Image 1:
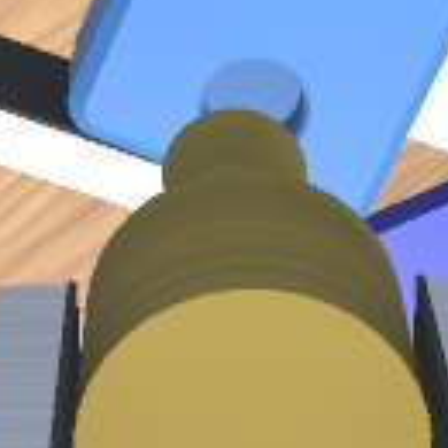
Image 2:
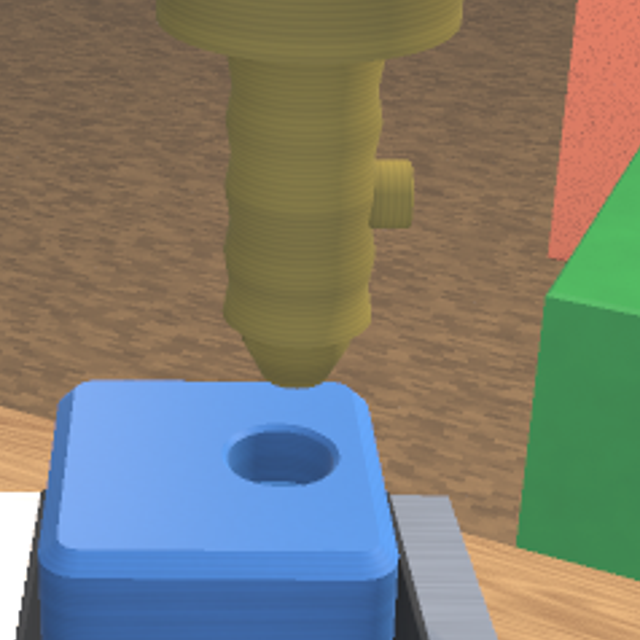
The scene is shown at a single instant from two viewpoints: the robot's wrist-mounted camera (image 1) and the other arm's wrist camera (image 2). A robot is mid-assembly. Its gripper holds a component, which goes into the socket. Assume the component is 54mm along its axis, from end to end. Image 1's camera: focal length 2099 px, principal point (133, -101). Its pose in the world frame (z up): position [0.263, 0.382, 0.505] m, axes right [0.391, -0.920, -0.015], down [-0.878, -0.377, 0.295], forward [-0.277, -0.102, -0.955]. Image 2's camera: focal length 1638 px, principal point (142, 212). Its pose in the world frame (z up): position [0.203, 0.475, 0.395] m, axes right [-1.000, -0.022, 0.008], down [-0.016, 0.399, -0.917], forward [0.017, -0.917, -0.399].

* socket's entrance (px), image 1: (254, 109)
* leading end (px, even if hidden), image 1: (232, 149)
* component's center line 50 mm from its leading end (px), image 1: (250, 422)
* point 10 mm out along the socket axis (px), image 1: (258, 149)
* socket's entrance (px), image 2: (280, 454)
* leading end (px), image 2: (294, 372)
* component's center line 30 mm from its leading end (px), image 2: (305, 58)
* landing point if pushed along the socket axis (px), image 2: (291, 467)
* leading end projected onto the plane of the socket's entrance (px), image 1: (229, 108)
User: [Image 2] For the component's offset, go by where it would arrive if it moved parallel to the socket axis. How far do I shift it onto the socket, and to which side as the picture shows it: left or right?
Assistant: 1.1 mm to the left
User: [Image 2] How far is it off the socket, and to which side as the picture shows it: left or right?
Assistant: 1.1 mm to the right
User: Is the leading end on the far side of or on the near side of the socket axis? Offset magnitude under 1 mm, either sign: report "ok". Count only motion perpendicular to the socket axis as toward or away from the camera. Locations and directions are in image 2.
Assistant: near side
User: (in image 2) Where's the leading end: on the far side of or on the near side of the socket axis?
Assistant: near side
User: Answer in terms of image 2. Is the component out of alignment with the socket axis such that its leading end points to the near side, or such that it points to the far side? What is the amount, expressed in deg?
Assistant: far side, 0.6°
